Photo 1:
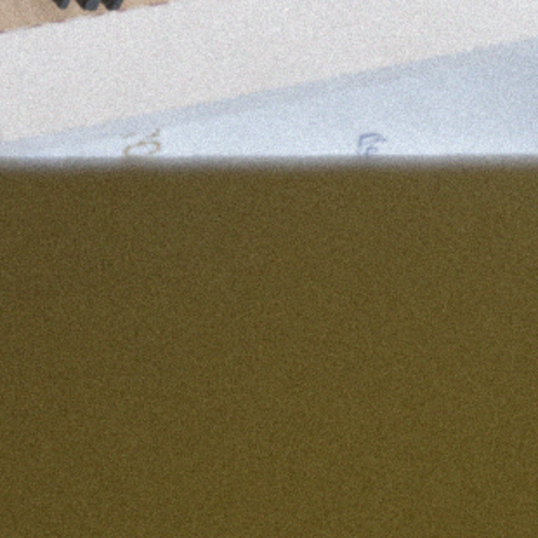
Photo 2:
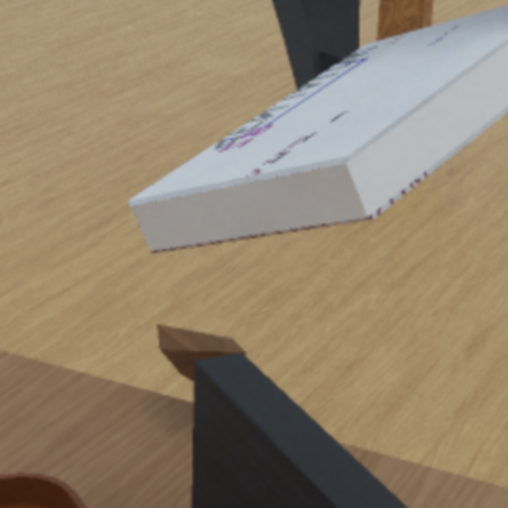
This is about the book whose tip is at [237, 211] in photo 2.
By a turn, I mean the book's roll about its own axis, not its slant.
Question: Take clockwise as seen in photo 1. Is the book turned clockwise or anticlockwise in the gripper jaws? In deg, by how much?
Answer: anticlockwise, 15°
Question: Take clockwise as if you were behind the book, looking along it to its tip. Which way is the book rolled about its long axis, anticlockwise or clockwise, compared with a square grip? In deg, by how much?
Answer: anticlockwise, 15°
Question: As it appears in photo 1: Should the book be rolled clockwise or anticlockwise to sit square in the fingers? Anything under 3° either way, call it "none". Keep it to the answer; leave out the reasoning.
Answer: clockwise
